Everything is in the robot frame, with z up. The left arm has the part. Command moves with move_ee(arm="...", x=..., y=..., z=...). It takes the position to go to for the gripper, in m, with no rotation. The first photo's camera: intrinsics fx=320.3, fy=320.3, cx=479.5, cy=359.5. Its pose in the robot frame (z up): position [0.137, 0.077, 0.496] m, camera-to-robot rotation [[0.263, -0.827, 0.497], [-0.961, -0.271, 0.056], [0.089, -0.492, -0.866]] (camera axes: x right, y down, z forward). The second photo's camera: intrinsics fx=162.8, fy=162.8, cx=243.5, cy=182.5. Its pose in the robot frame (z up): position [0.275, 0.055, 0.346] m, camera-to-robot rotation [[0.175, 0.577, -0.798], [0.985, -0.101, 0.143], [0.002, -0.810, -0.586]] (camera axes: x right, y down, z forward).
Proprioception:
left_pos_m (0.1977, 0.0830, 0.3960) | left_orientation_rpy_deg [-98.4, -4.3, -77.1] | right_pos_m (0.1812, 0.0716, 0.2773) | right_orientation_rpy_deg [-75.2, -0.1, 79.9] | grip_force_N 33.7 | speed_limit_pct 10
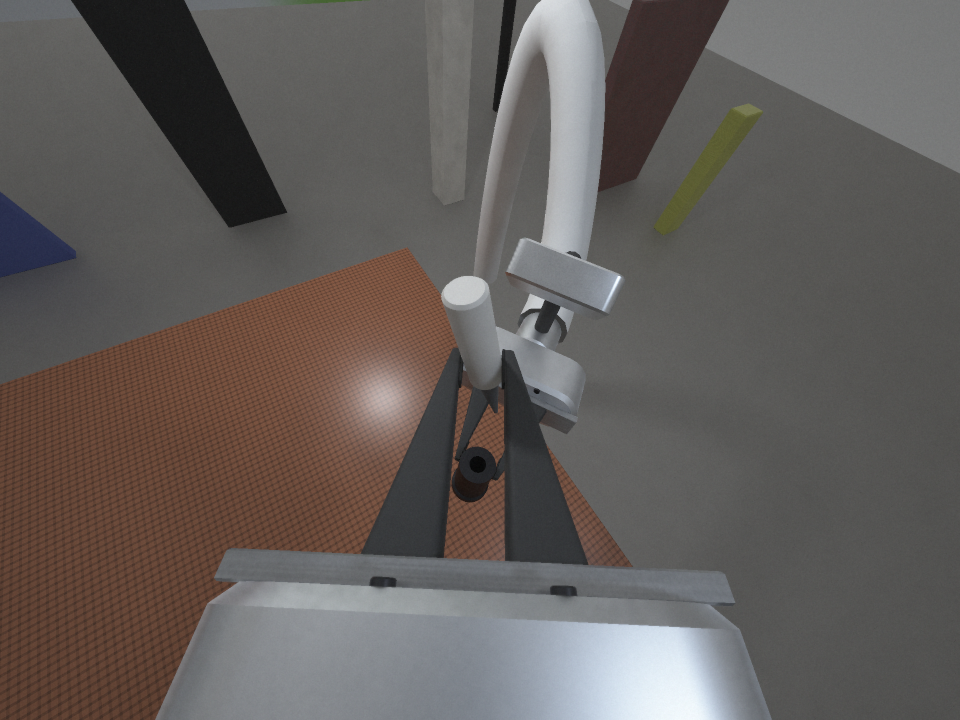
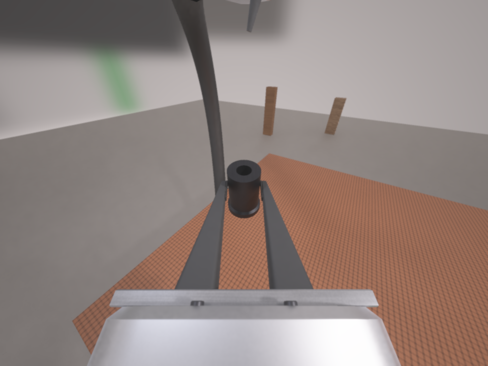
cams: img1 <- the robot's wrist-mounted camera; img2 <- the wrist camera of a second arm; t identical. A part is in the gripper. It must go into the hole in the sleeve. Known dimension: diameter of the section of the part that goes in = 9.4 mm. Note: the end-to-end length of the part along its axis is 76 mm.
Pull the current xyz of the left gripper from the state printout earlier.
(0.1977, 0.0830, 0.3960)

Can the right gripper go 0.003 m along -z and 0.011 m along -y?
move_ee(arm="right", x=0.1812, y=0.0606, z=0.2743)

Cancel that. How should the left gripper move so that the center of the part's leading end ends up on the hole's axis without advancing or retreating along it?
move_ee(arm="left", x=0.1983, y=0.0810, z=0.3958)
